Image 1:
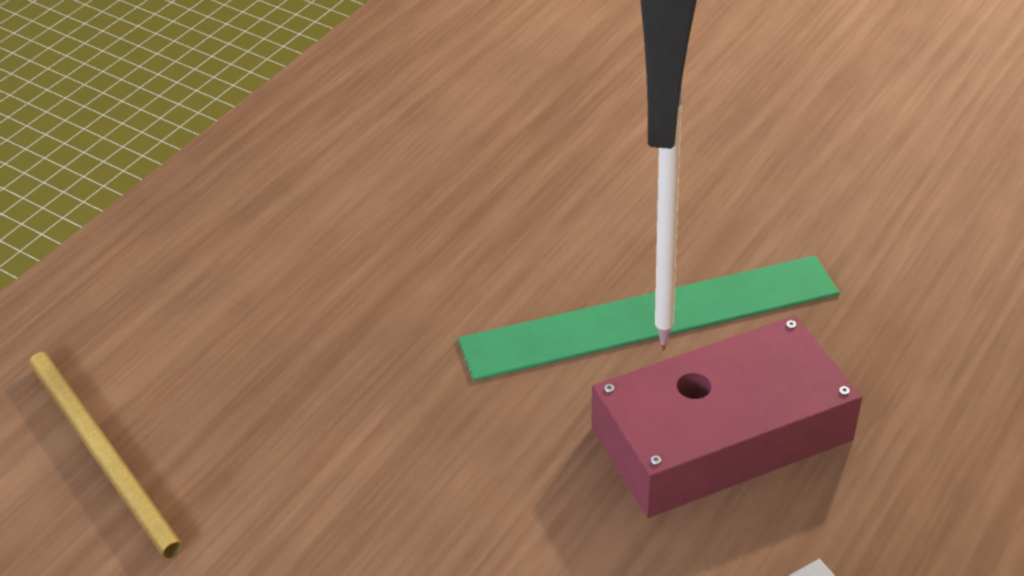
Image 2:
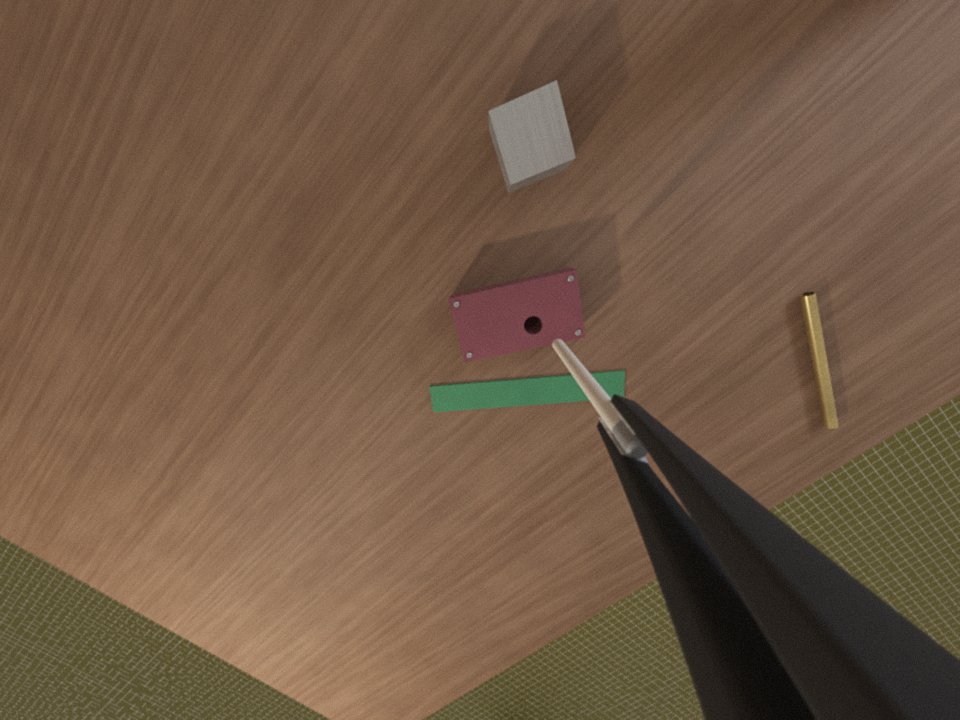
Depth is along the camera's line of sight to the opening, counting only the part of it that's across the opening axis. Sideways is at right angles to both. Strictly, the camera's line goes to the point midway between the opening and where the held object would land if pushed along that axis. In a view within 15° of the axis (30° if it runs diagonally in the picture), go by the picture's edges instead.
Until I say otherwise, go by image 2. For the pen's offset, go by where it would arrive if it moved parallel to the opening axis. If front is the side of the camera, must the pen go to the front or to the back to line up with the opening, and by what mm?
To the front, 11.4 mm.

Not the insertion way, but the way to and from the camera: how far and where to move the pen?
11.4 mm closer to the camera

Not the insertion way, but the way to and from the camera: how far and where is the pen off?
11.4 mm too far from the camera

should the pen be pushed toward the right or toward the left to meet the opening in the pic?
toward the left

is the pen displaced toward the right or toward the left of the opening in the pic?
toward the right
